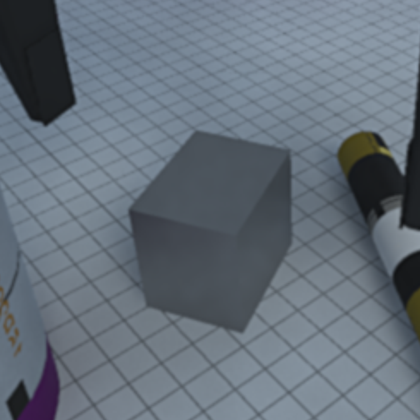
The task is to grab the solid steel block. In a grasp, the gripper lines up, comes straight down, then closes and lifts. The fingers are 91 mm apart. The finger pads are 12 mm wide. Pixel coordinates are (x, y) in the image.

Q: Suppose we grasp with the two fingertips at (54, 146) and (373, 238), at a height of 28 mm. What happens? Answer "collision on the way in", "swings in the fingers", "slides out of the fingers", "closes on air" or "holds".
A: holds
